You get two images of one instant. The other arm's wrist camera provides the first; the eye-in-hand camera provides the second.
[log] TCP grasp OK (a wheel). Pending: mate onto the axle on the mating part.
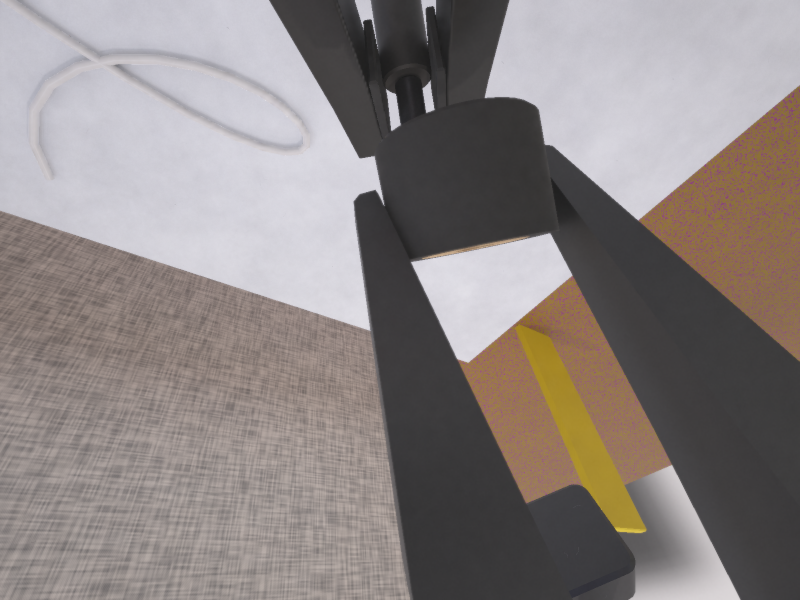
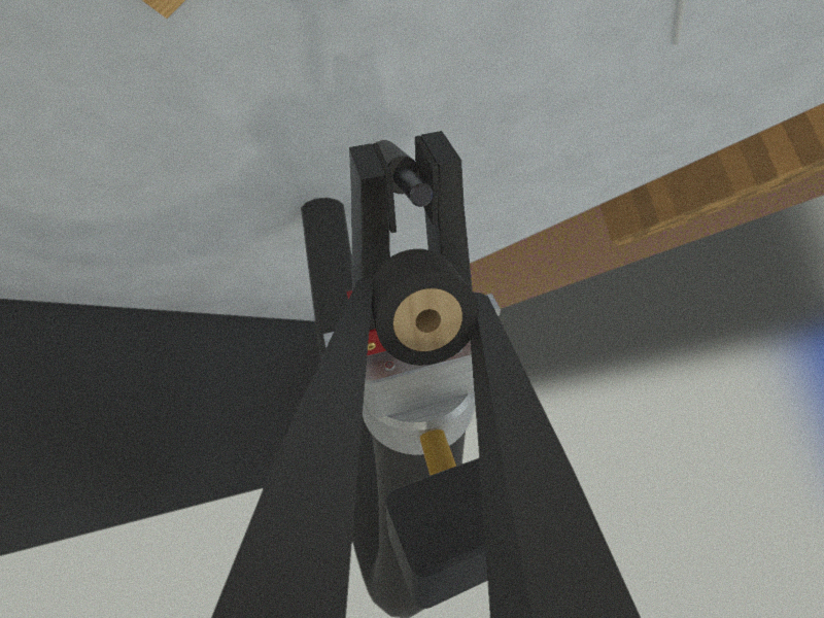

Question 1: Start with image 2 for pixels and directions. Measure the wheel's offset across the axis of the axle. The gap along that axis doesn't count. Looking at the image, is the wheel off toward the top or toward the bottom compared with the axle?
It's off toward the bottom of the image.
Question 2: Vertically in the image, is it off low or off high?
Low
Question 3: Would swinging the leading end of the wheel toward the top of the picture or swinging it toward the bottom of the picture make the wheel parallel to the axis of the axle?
up
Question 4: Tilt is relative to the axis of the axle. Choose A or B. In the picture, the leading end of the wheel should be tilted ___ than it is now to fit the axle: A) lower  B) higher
B
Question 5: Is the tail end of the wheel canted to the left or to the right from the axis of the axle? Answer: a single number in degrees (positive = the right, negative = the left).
-3
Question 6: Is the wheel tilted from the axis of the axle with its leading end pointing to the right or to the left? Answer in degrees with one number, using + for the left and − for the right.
-3
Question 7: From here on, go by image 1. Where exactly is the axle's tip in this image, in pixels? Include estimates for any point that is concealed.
(422, 179)
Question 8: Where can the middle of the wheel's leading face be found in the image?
(453, 135)
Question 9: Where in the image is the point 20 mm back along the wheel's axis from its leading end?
(473, 242)
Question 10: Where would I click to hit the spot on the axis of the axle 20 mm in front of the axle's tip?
(433, 253)
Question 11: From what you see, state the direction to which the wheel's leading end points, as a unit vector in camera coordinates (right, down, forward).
[-0.20, -0.98, -0.06]
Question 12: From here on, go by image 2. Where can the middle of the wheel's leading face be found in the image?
(414, 291)
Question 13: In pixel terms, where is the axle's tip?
(421, 195)
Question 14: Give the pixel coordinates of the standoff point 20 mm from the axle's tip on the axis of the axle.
(441, 216)
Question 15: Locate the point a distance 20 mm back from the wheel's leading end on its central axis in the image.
(427, 319)
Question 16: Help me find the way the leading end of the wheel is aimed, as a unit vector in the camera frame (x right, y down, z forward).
[-0.18, -0.43, 0.88]
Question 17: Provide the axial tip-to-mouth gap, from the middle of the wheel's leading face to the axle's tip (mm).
2.5 mm
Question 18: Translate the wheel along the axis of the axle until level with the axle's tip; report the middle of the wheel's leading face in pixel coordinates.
(412, 288)
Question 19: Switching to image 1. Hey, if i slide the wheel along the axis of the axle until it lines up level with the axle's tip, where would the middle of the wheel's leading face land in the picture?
(451, 122)
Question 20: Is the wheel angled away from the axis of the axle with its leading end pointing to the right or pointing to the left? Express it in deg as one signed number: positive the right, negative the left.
-2
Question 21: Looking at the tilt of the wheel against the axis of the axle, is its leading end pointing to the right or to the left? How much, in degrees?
left, 2 degrees
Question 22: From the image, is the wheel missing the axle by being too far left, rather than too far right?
No
